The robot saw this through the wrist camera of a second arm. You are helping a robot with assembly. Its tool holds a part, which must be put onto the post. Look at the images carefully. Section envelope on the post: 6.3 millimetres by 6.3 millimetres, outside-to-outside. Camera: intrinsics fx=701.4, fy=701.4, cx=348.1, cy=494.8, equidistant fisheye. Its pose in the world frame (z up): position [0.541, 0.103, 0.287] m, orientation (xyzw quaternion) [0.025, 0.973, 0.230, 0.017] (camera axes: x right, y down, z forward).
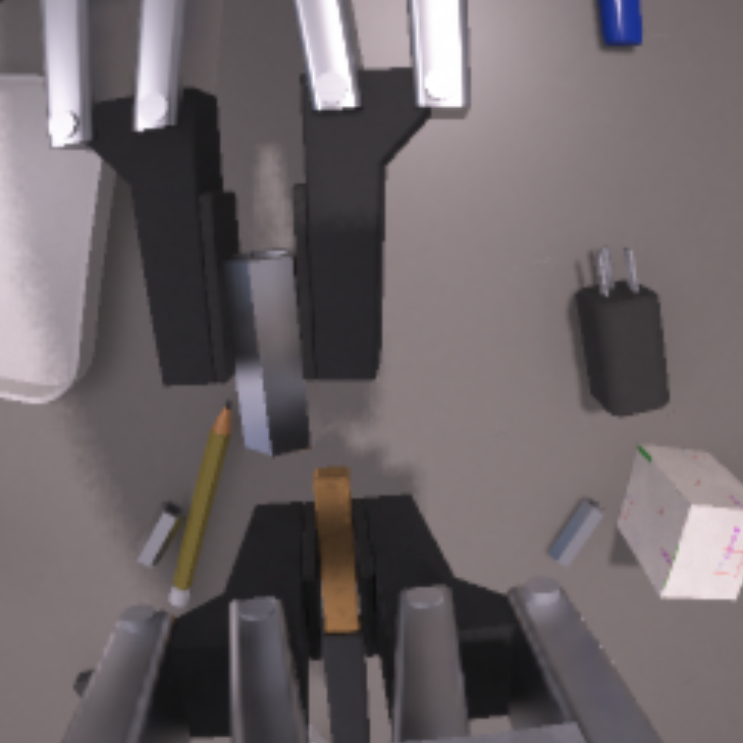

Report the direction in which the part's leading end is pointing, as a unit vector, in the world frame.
[-0.01, 1.00, -0.03]

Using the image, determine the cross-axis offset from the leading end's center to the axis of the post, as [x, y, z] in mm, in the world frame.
[-7.7, 0.0, -1.3]

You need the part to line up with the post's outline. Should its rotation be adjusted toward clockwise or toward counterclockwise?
It should be adjusted toward counterclockwise.

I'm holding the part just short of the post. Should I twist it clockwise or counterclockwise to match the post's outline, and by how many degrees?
Counterclockwise, 13 degrees.

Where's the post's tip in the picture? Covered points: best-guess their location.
x=331, y=472

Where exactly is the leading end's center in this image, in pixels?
x=283, y=440

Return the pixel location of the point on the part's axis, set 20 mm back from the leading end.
x=270, y=327

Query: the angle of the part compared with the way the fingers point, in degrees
4

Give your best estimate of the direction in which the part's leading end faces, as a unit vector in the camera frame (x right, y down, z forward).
[0.07, 0.88, 0.47]

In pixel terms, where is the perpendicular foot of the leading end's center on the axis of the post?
x=328, y=435

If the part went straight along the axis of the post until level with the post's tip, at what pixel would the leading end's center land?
x=287, y=477
